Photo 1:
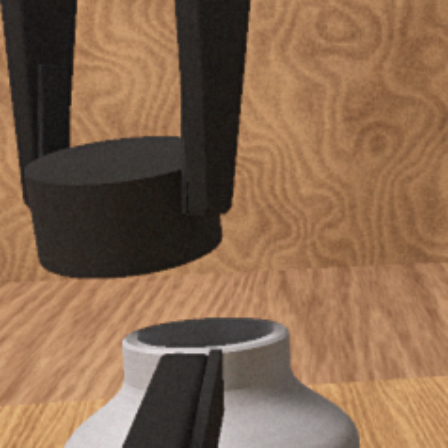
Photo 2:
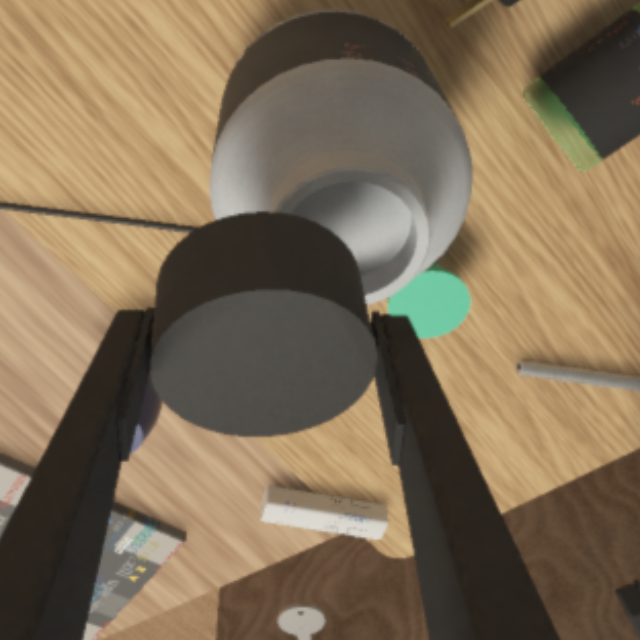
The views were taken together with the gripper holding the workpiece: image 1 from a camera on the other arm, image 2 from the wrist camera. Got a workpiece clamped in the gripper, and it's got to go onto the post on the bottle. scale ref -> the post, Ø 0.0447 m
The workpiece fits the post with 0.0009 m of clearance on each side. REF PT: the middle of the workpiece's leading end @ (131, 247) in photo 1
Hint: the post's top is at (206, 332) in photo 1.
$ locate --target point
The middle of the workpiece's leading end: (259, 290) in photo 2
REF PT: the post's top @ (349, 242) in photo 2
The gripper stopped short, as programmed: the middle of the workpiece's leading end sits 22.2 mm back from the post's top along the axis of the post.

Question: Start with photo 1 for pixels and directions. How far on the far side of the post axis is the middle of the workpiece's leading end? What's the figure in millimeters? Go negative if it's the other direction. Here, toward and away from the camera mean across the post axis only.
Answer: 15.5
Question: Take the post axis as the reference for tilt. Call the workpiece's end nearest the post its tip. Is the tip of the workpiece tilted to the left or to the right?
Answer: The tip is tilted to the right.
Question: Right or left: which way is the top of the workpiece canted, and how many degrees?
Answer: Left, 4 degrees
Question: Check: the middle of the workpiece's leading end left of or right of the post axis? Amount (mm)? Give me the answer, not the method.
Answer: 18.5 mm left
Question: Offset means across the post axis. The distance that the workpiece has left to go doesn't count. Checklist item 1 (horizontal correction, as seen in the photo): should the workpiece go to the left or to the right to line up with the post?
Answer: Right
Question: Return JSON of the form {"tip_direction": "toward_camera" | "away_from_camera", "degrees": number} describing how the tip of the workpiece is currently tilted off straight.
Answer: {"tip_direction": "away_from_camera", "degrees": 10}
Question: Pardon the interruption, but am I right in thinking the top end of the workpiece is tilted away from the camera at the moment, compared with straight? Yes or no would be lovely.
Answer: No
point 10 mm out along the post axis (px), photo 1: (203, 296)
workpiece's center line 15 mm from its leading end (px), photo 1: (124, 195)
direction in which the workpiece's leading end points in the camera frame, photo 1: [0.08, 0.95, 0.31]
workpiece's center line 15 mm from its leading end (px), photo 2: (262, 335)
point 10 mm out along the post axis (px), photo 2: (352, 262)
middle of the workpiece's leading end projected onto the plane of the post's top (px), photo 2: (260, 243)
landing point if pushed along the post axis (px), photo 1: (137, 326)
